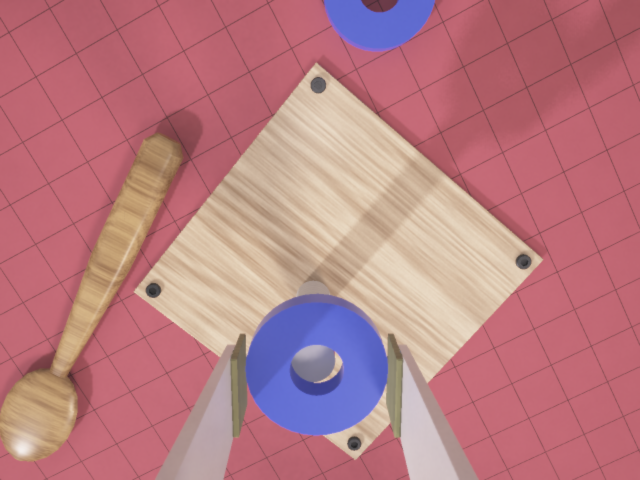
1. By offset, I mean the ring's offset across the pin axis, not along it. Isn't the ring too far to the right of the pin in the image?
Yes
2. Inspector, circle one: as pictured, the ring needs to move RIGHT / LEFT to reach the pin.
Left
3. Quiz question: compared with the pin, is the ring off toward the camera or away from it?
Toward it
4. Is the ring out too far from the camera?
No
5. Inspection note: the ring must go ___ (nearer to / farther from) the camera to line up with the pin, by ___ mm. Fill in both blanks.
Farther from, 1.0 mm
